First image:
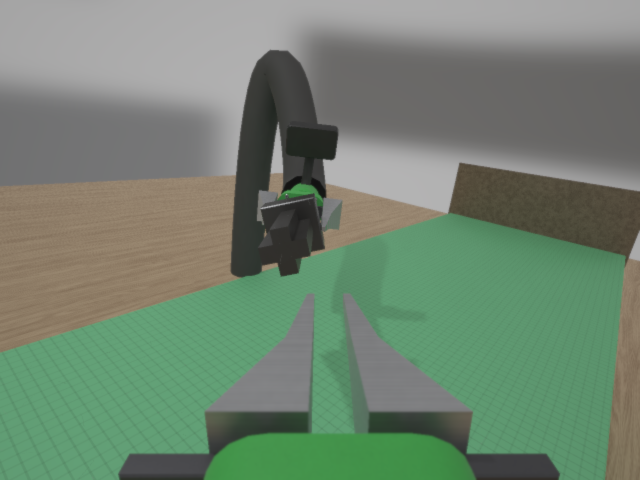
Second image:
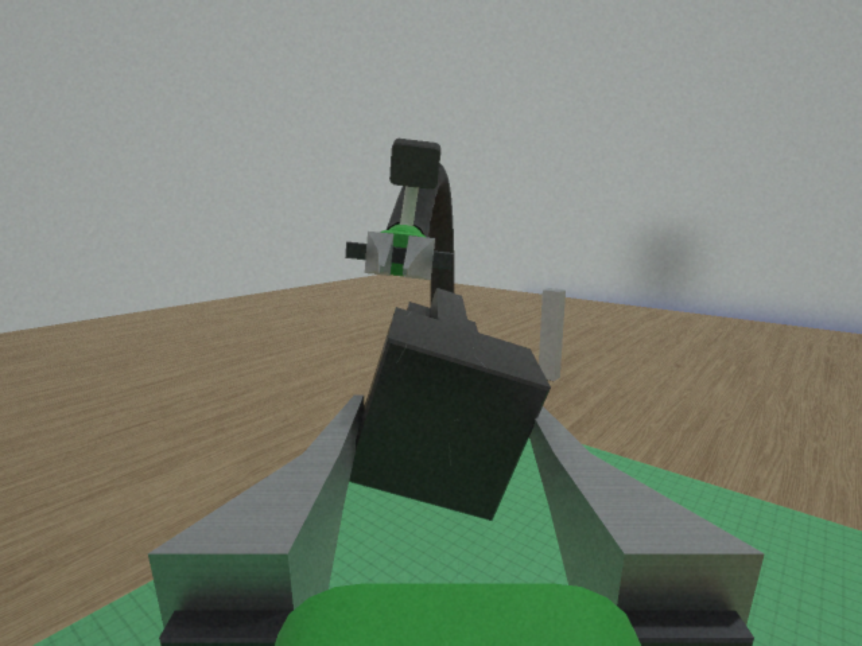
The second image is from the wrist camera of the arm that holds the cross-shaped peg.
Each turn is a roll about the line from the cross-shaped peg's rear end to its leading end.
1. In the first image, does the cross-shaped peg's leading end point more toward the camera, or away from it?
Toward
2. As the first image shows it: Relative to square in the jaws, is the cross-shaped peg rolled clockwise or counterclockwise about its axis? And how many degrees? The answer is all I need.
Counterclockwise, 18°
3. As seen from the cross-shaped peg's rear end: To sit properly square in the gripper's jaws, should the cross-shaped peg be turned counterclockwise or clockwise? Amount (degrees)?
Counterclockwise, 18°
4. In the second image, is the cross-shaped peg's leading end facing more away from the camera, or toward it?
Away
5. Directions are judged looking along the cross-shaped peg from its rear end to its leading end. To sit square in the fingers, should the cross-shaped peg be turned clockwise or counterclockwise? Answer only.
Counterclockwise
